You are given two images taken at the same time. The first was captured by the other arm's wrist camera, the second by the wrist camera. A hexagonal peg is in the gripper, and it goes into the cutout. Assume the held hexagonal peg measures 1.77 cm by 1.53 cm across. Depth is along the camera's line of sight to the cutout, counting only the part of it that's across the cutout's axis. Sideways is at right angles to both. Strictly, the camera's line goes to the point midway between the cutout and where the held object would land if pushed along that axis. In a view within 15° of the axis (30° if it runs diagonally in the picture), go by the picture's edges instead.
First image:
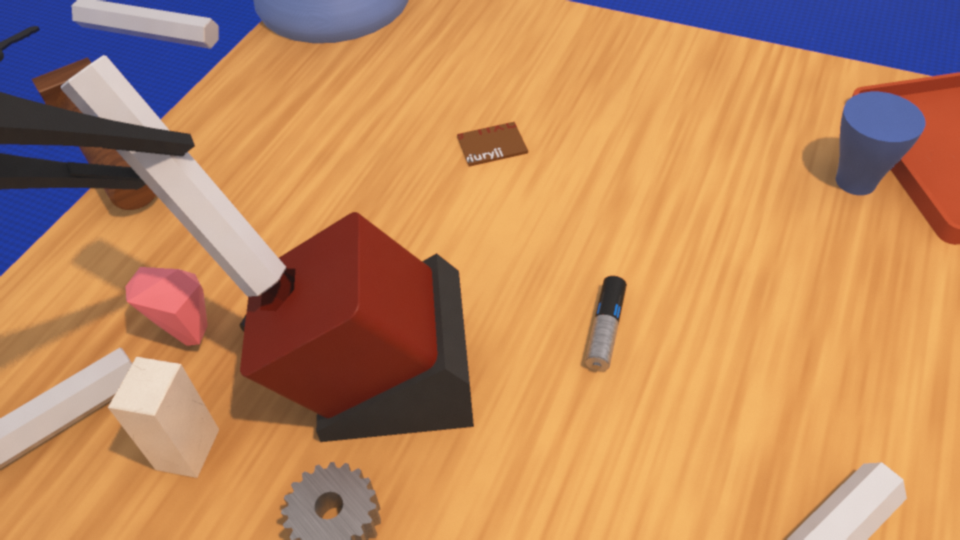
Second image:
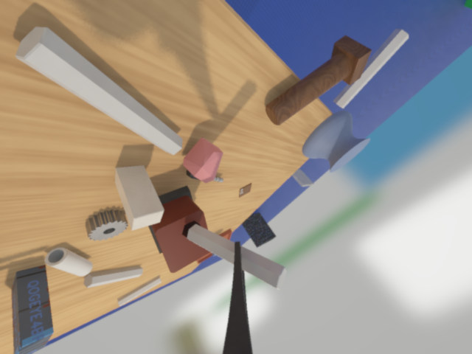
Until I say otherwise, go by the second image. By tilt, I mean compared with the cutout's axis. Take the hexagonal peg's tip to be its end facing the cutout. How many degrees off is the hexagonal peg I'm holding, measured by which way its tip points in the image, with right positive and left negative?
-19°
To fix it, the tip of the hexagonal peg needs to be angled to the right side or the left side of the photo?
It needs to be angled to the right side.
